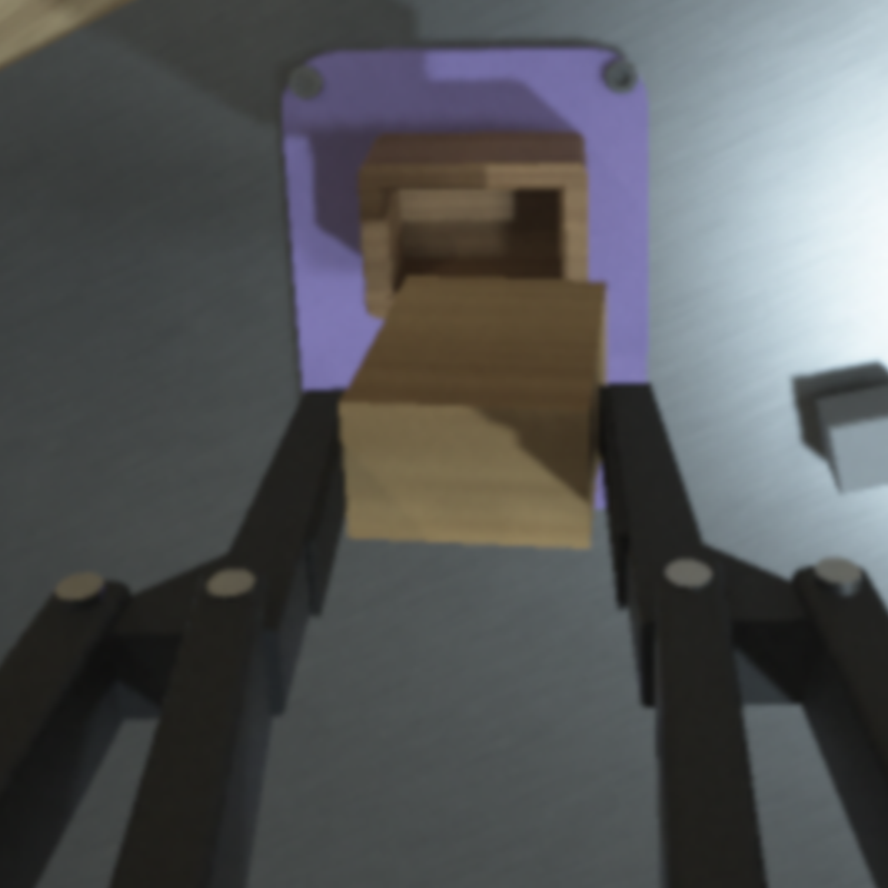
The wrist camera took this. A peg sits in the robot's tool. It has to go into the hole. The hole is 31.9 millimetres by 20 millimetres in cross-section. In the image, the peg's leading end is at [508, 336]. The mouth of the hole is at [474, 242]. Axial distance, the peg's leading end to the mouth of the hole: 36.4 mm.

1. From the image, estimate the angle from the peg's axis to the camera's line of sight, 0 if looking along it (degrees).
25.6°
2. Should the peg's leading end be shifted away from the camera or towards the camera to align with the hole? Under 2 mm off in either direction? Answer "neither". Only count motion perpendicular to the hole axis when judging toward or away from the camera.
neither
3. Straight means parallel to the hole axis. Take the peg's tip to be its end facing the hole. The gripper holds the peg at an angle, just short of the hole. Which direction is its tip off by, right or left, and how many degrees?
Right, 5.1 degrees
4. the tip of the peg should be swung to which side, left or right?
left
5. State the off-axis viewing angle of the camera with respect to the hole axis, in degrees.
20.1°
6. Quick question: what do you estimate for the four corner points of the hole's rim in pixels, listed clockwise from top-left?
[385, 192], [560, 189], [561, 291], [391, 294]
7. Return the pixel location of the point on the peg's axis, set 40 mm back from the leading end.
[468, 465]
